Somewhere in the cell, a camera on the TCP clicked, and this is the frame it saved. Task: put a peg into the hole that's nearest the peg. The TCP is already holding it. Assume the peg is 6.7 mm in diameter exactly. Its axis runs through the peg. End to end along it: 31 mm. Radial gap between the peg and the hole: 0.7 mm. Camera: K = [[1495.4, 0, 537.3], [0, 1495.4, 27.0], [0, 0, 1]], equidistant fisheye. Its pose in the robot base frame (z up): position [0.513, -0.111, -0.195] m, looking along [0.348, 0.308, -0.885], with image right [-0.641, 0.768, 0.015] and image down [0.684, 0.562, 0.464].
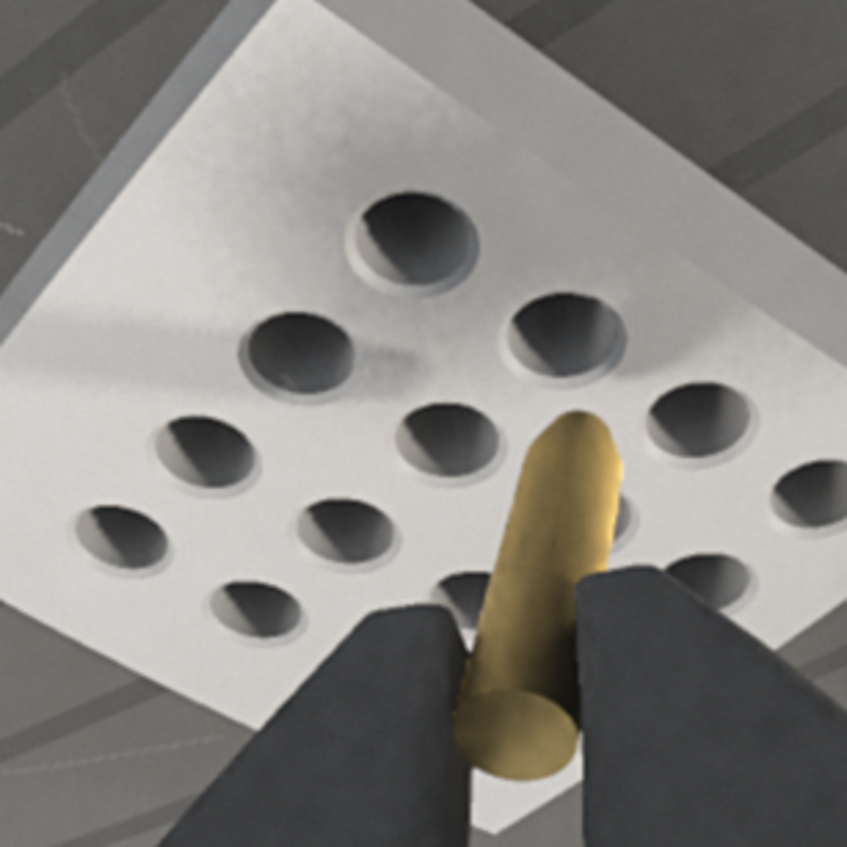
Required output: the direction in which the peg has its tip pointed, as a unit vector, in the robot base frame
[0.07, 0.25, -0.97]

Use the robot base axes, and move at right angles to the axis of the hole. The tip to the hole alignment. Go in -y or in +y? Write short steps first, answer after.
Move right ≈ -0.9 mm, along [-0.68, 0.74, 0.00]
Move away from the camera ≈ -3.1 mm, along [0.74, 0.68, 0.00]
y: -0.9 × 0.74 + -3.1 × 0.68 = -2.8 mm
Answer: -y

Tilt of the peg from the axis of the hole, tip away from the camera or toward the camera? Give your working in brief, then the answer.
Tip at [579, 438]
30 mm back along its center line: [516, 722]
If it were straight, that would be at [598, 799]
The difference has a component of 65.3 px toward the camera
At about 10.03 px/mm, that's 65.3 / 10.03 = 6.5 mm
Its back end leans asin(6.5 / 30) = 13° that way, so its tip points away from the camera
Answer: away

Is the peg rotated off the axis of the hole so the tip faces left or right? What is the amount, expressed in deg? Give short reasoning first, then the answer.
Tip at [579, 438]
30 mm back along its center line: [516, 722]
If it were straight, that would be at [598, 799]
The difference has a component of 76.0 px left
At about 18.58 px/mm, that's 76.0 / 18.58 = 4.1 mm
Its back end leans asin(4.1 / 30) = 8° that way, so its tip points right
Answer: right, 8 deg

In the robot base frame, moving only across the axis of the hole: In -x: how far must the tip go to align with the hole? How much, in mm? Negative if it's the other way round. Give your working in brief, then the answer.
Move right ≈ -0.9 mm, along [-0.68, 0.74, 0.00]
Move away from the camera ≈ -3.1 mm, along [0.74, 0.68, 0.00]
x: -0.9 × -0.68 + -3.1 × 0.74 = -1.7 mm
Answer: 1.7

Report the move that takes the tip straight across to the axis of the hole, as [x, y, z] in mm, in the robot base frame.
[-1.7, -2.7, 0.0]

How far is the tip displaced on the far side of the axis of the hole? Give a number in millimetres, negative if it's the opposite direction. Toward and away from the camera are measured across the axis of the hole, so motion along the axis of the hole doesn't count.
3.1

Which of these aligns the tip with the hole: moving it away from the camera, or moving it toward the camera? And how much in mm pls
toward, 3.1 mm

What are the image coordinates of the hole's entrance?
[562, 341]

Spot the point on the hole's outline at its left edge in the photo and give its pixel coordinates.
[506, 344]

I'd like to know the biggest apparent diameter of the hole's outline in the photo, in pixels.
111 px

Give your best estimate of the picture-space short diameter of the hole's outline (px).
85 px

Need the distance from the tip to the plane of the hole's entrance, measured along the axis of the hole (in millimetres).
7.0 mm

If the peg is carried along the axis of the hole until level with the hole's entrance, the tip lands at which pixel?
[575, 373]

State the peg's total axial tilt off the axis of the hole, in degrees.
15 deg
